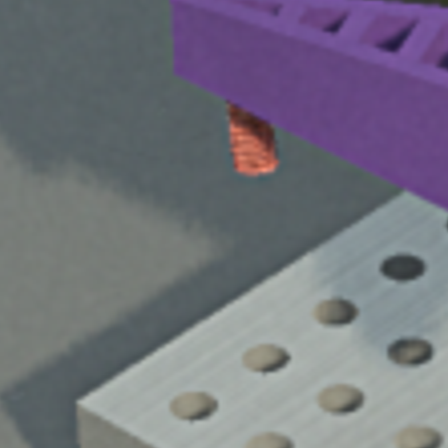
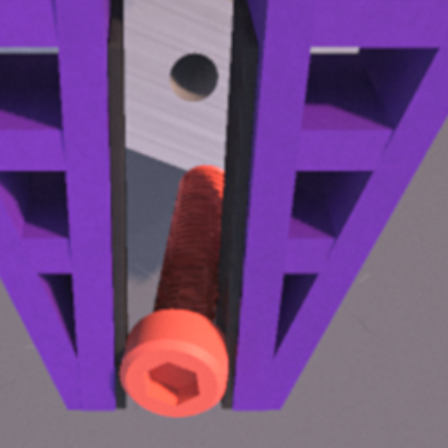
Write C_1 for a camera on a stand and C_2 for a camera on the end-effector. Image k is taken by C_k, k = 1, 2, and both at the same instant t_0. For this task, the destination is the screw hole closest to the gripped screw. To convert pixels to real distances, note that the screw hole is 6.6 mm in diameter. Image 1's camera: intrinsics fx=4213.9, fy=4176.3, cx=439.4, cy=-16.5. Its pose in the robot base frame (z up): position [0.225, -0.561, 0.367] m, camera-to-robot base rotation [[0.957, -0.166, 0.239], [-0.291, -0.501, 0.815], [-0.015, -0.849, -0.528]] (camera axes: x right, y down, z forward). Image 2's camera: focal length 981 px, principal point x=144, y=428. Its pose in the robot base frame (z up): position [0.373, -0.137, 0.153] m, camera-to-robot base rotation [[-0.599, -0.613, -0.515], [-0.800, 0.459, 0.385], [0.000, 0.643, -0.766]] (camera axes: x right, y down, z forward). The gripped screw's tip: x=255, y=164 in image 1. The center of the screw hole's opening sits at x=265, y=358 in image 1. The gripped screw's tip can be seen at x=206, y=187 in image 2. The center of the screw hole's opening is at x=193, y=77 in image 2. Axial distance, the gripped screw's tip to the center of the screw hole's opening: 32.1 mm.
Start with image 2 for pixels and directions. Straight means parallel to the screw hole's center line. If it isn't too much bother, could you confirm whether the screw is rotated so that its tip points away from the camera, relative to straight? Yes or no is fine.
No

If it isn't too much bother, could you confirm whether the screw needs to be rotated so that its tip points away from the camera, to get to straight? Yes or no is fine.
Yes

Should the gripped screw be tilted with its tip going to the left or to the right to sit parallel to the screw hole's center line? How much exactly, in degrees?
left, 9.0°

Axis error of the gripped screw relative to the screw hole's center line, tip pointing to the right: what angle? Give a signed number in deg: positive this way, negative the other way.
9.0
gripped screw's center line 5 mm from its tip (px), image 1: x=252, y=130
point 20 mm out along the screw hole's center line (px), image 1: x=259, y=239
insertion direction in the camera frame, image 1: [0.02, 0.85, 0.53]
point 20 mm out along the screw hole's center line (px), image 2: x=200, y=140
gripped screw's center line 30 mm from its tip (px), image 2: x=172, y=378
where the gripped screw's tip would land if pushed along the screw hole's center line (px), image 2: x=194, y=78
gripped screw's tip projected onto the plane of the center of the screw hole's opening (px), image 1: x=265, y=358
